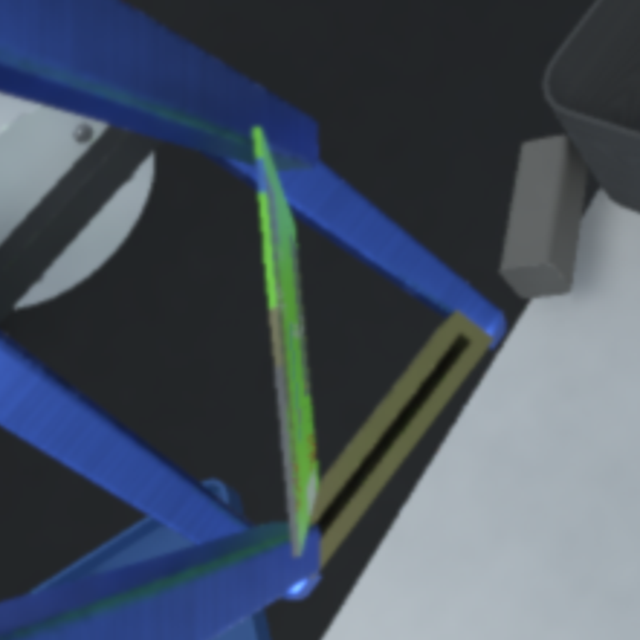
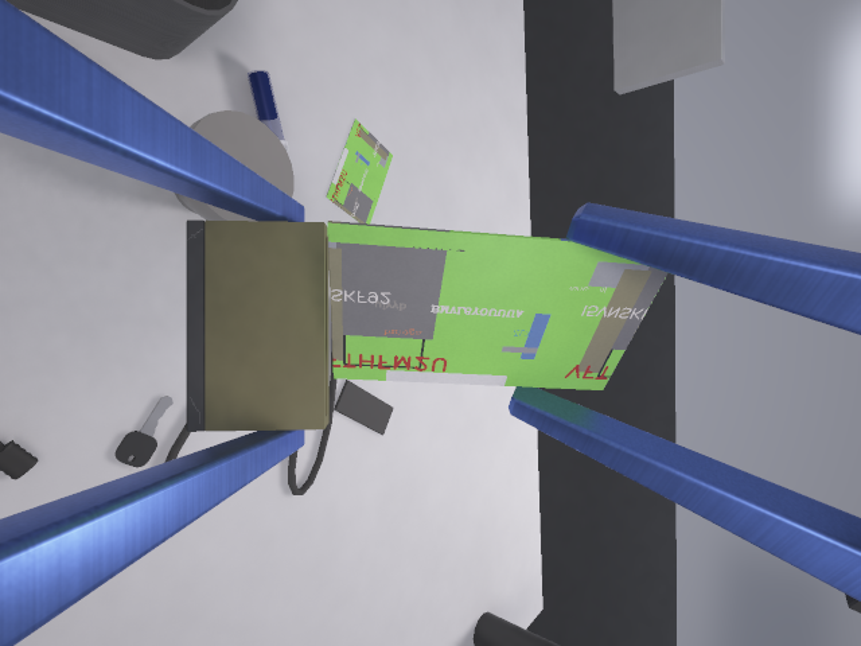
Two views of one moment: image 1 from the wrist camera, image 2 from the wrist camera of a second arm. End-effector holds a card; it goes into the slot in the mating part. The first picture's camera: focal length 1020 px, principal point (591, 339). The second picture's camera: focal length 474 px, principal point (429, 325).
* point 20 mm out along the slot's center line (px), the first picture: (392, 441)
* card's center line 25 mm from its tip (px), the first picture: (298, 351)

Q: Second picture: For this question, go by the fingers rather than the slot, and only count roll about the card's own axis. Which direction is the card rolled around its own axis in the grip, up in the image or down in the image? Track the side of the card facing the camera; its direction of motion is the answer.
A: down

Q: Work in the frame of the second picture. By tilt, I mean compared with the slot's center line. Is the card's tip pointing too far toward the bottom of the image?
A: No

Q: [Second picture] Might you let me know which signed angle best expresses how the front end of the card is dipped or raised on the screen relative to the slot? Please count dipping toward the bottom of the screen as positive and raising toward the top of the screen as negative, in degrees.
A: -3.2°
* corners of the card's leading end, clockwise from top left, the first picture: (290, 231), (295, 231), (318, 477), (313, 477)
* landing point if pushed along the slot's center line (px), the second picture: (313, 310)
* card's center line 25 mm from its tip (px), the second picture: (424, 316)

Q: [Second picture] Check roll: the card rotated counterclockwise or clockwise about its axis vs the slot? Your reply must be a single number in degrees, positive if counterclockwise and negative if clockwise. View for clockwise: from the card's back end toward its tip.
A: 42.8
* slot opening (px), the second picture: (326, 325)
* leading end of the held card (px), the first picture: (304, 354)
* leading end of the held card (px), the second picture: (330, 310)

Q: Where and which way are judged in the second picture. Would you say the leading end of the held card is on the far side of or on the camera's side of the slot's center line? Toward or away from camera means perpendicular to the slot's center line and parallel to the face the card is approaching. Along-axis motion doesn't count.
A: camera's side

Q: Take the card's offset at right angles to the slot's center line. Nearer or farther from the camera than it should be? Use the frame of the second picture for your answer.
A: nearer
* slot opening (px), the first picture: (387, 440)
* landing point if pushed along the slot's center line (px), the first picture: (304, 356)
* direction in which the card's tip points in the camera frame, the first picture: [-0.23, 0.03, 0.97]
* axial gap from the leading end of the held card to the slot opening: 4.5 mm

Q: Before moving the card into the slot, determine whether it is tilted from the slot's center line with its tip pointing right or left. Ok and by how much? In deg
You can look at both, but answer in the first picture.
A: 0.8° right
